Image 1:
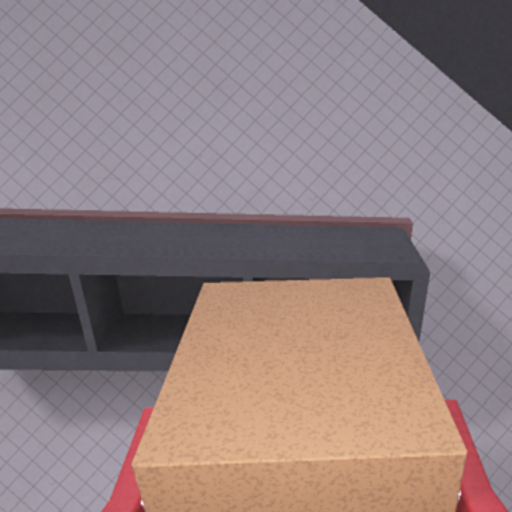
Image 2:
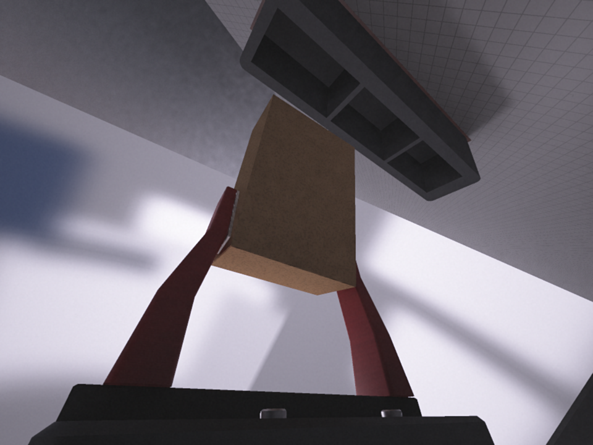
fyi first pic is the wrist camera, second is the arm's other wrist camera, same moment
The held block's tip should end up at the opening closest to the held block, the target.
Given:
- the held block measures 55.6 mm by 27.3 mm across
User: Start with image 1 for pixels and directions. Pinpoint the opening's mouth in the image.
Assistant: (331, 318)

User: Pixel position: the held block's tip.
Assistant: (298, 322)

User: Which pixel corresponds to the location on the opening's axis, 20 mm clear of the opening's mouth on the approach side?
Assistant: (334, 341)

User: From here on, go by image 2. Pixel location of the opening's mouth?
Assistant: (306, 72)

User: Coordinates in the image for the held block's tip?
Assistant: (304, 138)

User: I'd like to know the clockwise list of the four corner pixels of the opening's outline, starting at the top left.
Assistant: (277, 7), (360, 83), (326, 118), (250, 61)

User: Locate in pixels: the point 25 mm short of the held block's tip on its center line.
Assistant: (299, 169)

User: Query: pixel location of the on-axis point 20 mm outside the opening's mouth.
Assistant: (303, 92)

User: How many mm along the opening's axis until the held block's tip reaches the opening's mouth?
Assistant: 36 mm

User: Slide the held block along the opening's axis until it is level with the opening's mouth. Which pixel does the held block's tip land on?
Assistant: (308, 102)

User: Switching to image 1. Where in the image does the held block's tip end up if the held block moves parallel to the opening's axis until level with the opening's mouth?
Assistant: (298, 282)

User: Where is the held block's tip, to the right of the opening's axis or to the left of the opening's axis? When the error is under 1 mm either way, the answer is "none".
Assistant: left

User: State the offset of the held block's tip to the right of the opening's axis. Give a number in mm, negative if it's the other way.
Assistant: -11

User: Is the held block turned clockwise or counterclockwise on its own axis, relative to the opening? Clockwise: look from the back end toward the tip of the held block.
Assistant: counterclockwise

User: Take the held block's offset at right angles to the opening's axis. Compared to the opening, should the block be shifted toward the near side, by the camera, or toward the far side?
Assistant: Toward the far side, 15 mm.

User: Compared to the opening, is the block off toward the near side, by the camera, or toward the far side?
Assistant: Toward the near side, 15 mm.

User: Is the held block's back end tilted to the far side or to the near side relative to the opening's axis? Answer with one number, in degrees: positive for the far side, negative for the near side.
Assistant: 0
